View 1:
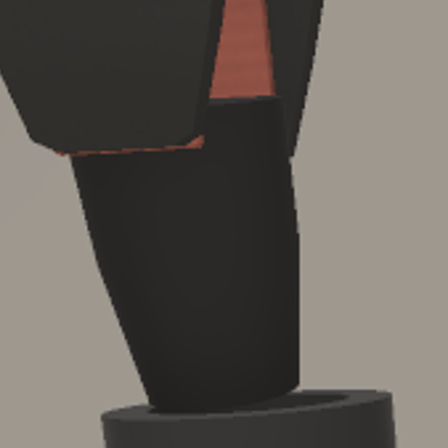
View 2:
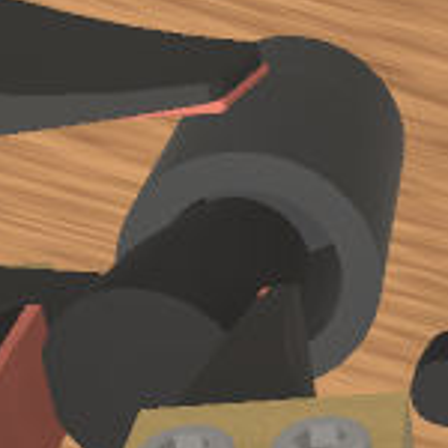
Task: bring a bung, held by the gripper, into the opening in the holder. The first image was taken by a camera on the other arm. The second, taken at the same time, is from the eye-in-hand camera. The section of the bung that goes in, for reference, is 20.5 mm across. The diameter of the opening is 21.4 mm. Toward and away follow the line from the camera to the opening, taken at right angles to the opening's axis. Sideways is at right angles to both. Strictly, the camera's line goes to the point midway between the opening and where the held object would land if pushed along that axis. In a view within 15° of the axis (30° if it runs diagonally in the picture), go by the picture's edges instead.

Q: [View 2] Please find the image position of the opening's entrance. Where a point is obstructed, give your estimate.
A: [249, 276]

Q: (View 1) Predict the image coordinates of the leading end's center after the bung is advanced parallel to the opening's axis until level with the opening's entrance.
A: [227, 404]

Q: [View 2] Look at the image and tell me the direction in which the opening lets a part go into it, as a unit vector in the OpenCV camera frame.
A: [-0.03, -0.46, 0.89]

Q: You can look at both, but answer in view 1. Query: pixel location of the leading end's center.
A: [225, 391]

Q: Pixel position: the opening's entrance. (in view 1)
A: [250, 403]

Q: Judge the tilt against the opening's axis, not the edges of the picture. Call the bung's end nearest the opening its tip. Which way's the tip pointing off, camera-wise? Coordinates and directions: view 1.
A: Away from the camera.

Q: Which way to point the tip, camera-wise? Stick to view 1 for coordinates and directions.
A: Toward the camera.

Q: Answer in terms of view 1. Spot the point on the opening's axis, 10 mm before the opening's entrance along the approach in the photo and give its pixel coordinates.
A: [239, 309]

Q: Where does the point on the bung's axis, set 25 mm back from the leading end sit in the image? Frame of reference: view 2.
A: [164, 366]

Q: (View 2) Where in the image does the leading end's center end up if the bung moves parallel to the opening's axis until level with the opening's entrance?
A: [245, 256]

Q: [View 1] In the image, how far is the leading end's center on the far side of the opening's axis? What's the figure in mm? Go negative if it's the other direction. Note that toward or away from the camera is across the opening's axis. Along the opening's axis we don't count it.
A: 1

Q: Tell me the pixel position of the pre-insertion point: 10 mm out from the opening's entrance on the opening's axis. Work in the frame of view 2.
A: [235, 315]

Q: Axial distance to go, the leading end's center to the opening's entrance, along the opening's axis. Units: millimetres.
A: 1 mm

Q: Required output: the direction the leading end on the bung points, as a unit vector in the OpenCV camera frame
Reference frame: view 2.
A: [0.13, -0.46, 0.88]

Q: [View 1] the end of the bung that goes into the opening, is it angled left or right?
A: right

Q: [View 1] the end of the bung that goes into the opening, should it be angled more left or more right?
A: left

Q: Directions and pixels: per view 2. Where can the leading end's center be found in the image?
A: [243, 261]

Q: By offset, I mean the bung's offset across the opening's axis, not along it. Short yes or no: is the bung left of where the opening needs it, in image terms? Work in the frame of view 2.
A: Yes

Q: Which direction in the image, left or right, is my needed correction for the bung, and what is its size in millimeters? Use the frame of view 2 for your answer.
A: Right, 1 mm

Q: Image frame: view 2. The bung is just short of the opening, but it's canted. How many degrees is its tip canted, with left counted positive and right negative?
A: -8.5°

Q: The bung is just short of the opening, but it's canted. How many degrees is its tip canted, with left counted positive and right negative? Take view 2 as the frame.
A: -8.5°
